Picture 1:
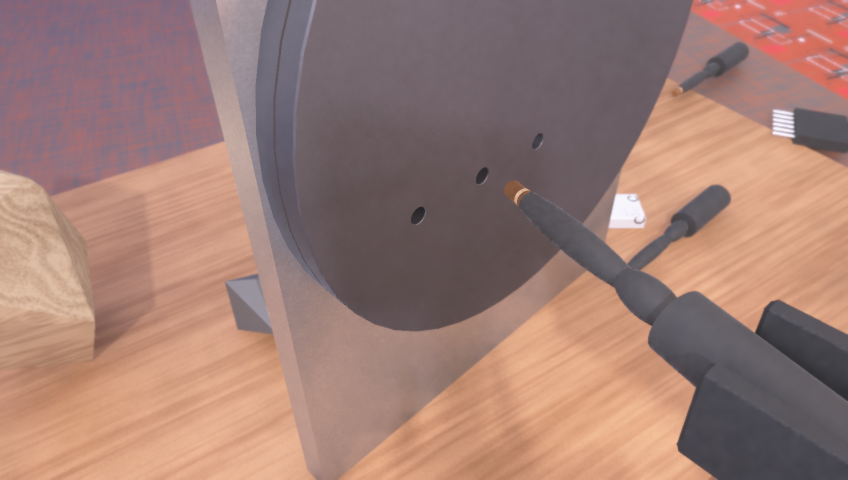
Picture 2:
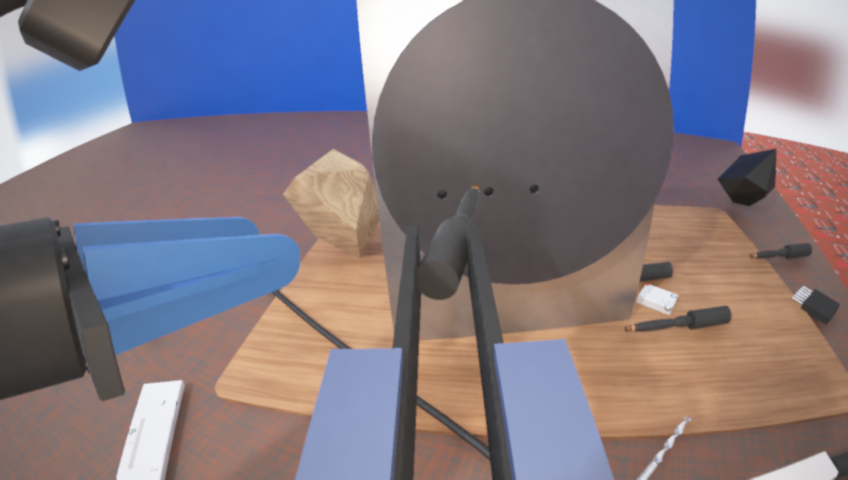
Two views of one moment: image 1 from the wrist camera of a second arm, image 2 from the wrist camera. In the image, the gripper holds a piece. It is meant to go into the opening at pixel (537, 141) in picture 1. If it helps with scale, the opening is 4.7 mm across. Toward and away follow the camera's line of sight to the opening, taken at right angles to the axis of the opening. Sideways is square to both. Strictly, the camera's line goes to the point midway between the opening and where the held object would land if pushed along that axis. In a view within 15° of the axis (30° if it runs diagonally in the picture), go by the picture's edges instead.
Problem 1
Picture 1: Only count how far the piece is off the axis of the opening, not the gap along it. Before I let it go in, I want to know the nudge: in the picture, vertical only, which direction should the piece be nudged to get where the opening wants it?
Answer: Up
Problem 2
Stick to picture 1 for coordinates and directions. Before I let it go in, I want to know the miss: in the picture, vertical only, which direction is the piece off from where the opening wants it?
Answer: Down
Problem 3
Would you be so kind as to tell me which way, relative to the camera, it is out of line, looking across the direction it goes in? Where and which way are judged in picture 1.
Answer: Toward the camera
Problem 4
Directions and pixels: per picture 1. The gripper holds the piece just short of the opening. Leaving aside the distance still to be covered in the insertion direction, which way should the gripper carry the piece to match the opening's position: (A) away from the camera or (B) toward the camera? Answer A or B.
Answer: A
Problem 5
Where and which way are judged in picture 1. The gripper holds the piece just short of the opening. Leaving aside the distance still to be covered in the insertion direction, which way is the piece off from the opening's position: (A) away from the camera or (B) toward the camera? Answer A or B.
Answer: B
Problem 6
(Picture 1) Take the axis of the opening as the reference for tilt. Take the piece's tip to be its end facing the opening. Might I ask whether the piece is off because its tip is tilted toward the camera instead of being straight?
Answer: No
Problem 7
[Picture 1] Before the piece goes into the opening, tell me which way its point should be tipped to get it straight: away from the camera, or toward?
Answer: Toward
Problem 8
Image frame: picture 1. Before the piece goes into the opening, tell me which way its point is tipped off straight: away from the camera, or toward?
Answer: Away
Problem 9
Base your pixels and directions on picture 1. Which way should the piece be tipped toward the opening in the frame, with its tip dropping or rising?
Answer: dropping
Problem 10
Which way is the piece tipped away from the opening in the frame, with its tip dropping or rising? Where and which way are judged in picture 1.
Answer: rising
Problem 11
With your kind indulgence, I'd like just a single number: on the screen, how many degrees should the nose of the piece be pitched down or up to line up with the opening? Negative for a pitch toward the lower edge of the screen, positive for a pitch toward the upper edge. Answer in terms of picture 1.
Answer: -7°
